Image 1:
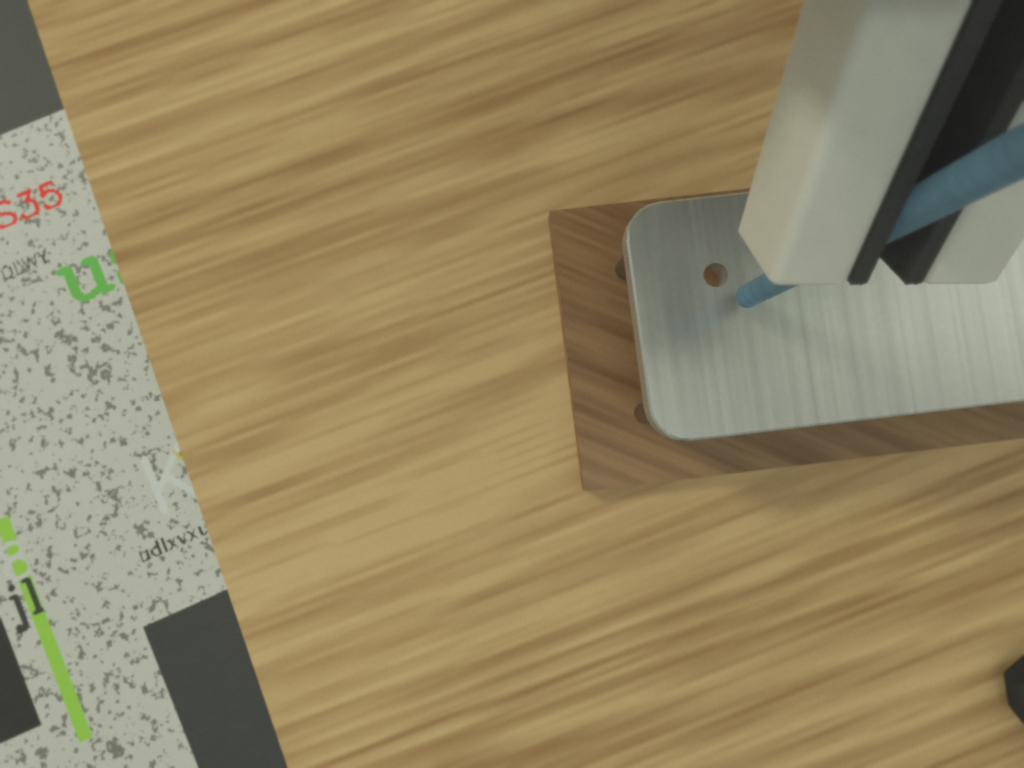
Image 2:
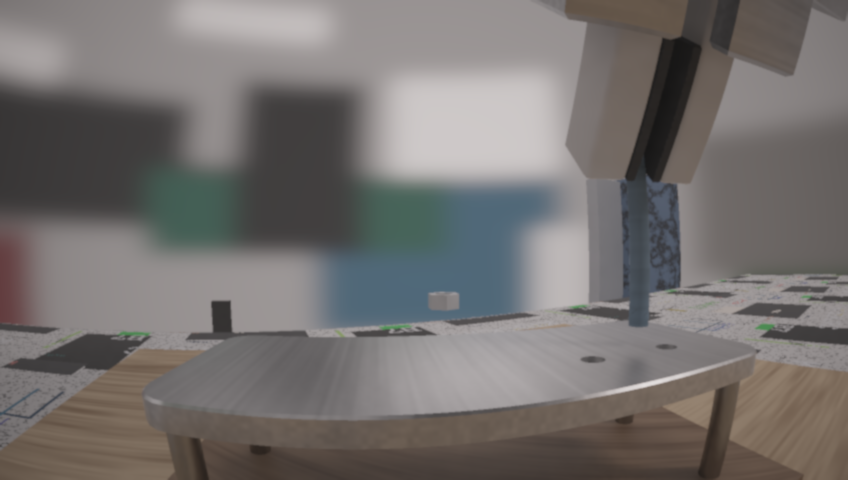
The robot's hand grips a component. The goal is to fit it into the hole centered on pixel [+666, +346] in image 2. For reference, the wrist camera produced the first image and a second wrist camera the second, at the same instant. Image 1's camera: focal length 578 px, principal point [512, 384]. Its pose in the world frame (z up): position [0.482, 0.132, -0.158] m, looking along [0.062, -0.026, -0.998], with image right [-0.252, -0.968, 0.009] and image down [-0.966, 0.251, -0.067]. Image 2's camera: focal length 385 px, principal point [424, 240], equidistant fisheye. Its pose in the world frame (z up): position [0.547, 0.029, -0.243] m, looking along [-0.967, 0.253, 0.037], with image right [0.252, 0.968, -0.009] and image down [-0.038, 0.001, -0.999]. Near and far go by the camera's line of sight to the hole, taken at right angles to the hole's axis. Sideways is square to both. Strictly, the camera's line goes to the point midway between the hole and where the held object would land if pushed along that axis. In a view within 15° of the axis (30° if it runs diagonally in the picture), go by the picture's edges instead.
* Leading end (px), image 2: [638, 325]

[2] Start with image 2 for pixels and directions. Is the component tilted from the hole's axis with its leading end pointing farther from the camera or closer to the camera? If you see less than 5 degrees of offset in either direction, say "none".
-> none
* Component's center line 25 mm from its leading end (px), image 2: [637, 196]
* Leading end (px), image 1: [746, 296]
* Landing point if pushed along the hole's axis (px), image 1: [738, 301]
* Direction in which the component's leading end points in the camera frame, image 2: [0.01, 1.00, -0.04]

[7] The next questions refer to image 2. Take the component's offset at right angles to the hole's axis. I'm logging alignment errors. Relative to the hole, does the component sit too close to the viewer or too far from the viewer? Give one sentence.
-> It sits too far from the viewer.

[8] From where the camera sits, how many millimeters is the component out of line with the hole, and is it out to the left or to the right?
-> 6.0 mm, to the left
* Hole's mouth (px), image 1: [715, 274]
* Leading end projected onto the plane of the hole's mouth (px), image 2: [637, 344]
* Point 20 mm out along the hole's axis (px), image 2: [669, 240]
